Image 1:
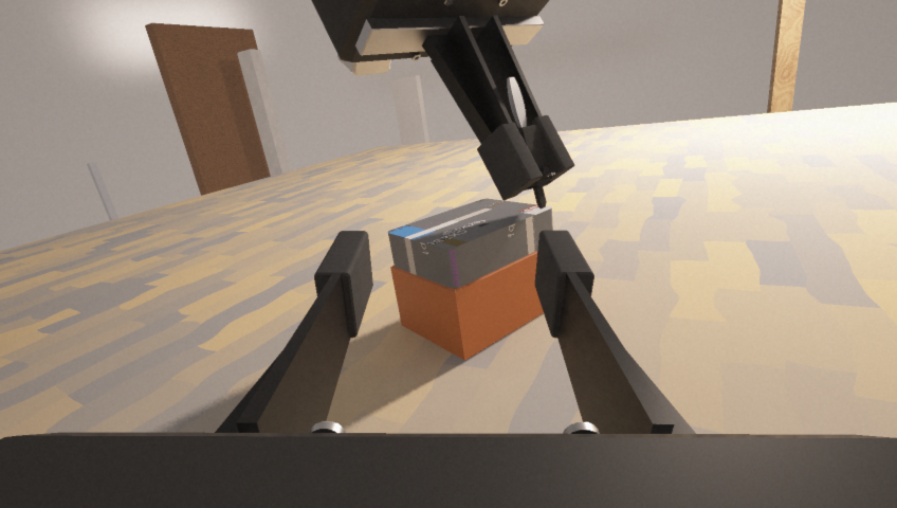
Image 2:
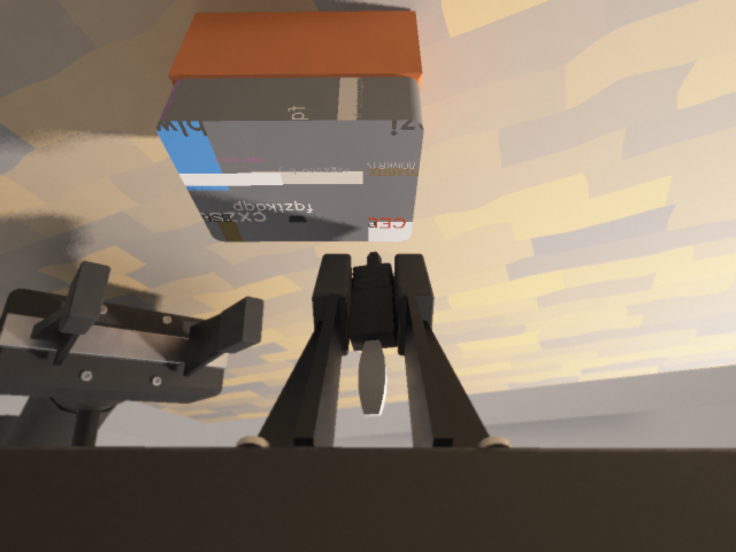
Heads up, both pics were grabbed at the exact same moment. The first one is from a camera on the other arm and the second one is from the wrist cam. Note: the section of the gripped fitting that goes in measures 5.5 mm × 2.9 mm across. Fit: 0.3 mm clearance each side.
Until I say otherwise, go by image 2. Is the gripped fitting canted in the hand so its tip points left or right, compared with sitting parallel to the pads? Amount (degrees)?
right, 1 degree

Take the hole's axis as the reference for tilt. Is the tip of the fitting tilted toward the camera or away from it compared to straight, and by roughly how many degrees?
Away from the camera, 12°

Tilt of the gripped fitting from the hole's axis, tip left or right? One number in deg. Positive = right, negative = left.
+2

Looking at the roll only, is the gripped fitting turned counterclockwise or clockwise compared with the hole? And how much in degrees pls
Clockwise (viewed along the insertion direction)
counterclockwise, 10 degrees

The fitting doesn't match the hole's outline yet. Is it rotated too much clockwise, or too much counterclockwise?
It's rotated too much counterclockwise.

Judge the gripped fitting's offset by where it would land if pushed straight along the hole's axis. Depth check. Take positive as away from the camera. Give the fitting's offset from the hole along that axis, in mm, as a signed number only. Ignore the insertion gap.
+12.7

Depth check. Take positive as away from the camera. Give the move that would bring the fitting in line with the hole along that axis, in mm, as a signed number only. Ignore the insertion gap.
-12.7
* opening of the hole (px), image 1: (483, 224)
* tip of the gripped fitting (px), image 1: (542, 208)
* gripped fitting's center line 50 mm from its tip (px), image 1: (517, 104)
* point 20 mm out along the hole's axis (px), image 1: (478, 183)
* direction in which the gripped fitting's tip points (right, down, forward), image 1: [0.27, 0.95, 0.17]
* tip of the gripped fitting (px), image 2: (373, 253)
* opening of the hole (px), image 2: (297, 219)
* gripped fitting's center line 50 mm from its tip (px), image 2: (372, 374)
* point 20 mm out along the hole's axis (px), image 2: (291, 268)
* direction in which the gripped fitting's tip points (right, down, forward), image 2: [0.02, -0.71, 0.70]
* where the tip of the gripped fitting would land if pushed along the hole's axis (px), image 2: (373, 246)
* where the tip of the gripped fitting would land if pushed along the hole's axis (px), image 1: (542, 214)
